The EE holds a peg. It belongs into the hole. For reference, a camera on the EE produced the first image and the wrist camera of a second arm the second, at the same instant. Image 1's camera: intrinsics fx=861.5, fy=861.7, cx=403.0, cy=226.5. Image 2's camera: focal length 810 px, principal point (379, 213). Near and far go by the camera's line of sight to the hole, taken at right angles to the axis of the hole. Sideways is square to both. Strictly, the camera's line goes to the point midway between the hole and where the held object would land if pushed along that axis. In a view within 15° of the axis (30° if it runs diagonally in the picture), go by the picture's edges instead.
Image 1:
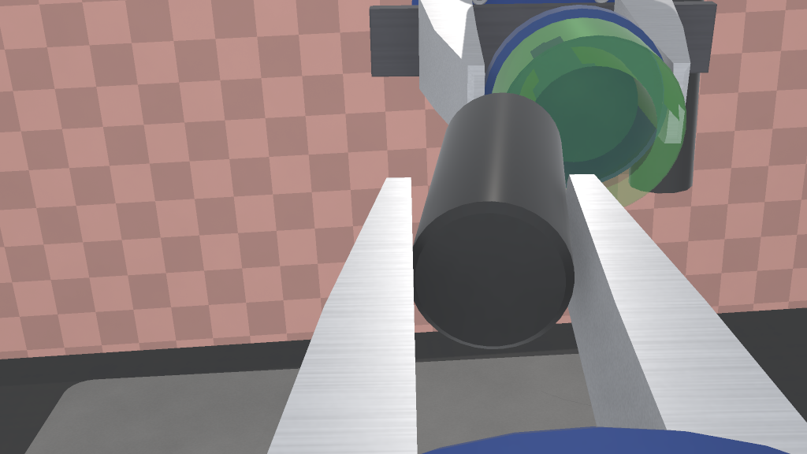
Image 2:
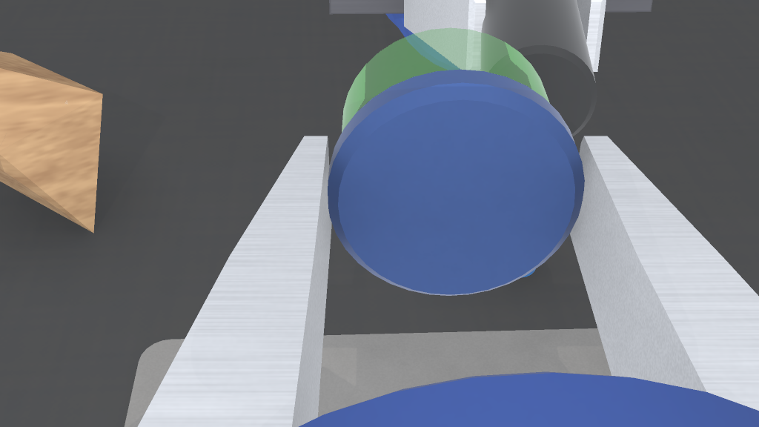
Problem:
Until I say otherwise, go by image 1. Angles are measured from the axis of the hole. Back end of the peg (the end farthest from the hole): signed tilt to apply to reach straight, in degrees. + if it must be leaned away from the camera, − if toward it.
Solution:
3°

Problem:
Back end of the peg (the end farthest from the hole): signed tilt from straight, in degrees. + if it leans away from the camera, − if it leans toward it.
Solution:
-3°
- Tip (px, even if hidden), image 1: (501, 148)
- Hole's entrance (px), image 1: (591, 130)
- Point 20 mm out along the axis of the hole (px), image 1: (611, 166)
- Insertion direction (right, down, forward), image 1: [0.02, -0.41, 0.91]
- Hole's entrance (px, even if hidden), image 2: (445, 124)
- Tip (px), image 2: (538, 101)
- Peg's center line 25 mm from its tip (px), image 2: (532, 46)
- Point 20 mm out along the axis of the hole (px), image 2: (438, 74)
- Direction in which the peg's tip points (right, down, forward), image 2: [-0.11, 0.58, -0.81]
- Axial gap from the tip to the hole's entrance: 9.2 mm
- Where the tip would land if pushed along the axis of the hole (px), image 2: (546, 125)
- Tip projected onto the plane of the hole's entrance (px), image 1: (498, 132)
